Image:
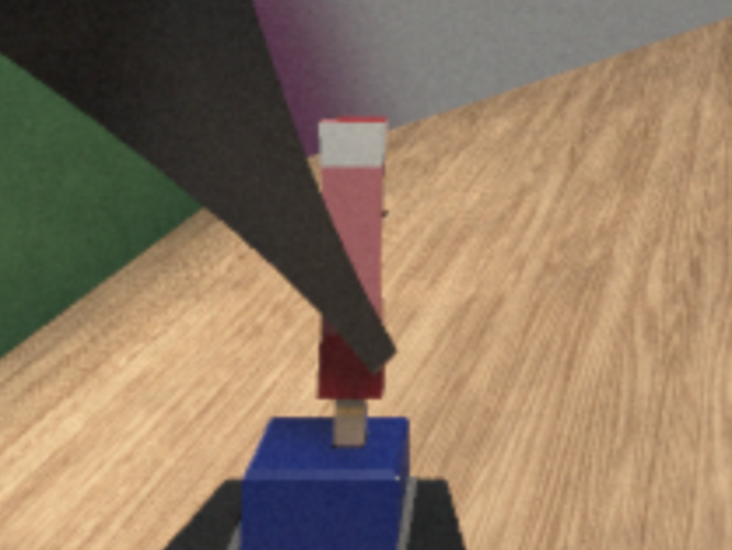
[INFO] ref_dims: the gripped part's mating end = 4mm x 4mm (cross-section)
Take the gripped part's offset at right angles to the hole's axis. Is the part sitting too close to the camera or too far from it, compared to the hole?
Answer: Too close

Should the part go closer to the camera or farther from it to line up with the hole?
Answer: Farther

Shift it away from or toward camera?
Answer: Away
